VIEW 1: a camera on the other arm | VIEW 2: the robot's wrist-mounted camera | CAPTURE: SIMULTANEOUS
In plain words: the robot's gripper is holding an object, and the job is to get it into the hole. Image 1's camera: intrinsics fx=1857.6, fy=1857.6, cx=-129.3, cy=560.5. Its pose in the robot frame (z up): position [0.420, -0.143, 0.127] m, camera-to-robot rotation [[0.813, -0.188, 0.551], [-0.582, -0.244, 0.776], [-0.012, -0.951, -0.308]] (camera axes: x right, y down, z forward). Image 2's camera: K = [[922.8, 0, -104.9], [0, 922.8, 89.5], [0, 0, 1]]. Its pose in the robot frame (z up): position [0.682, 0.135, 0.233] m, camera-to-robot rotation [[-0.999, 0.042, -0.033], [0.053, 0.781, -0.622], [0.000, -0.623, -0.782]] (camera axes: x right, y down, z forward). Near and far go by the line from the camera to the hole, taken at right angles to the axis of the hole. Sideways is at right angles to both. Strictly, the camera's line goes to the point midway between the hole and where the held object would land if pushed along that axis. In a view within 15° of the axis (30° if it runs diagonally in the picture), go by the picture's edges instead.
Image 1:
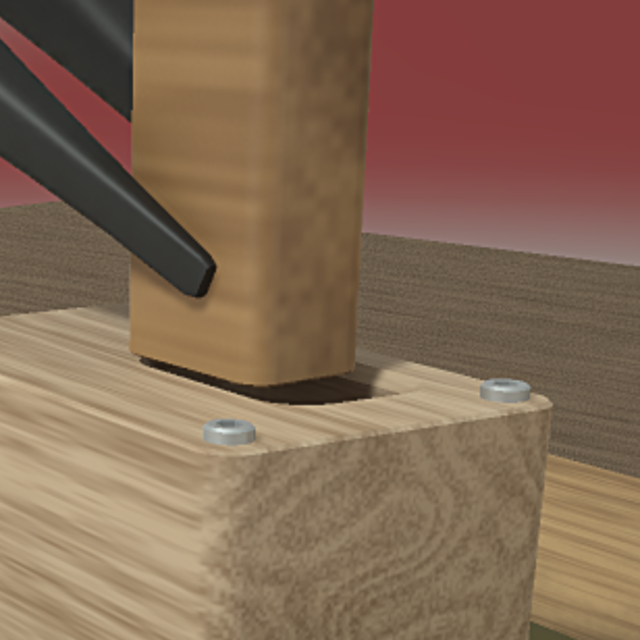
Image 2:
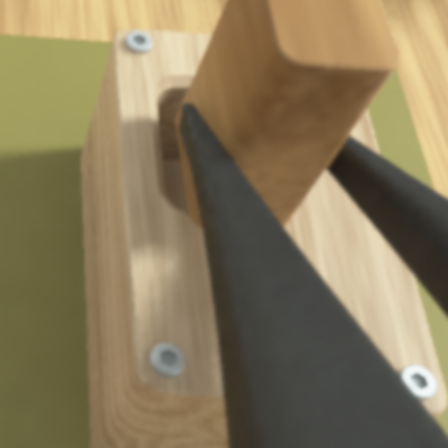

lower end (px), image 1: [238, 361]
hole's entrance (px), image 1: [277, 371]
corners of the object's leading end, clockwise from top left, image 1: [122, 351], [224, 335], [362, 371], [255, 389]
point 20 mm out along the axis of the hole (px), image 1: [286, 222]
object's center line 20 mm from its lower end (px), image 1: [243, 215]
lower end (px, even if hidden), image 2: [227, 170]
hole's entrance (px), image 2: [216, 144]
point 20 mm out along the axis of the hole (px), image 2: [244, 84]
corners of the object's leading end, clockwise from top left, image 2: [174, 111], [259, 117], [285, 235], [192, 228]
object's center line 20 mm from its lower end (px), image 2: [259, 112]
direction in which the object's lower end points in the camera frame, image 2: [-0.02, 0.62, 0.78]
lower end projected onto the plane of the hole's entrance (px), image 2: [227, 171]
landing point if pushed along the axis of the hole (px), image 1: [238, 363]
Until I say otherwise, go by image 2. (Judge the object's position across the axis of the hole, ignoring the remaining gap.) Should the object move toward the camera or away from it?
away
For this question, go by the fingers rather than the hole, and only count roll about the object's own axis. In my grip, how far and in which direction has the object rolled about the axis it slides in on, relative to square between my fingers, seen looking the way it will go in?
4° clockwise
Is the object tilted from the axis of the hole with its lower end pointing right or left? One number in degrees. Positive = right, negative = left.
-1
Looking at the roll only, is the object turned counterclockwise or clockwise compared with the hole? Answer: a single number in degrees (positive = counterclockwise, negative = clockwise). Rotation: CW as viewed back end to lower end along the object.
1
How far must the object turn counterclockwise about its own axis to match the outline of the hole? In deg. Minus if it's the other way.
-1
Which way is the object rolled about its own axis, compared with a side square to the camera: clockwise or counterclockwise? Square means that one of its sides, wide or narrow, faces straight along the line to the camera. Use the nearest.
counterclockwise
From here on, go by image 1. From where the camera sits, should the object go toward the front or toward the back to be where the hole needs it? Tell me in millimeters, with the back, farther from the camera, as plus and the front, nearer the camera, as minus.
-4 mm
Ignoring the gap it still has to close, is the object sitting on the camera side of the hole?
No
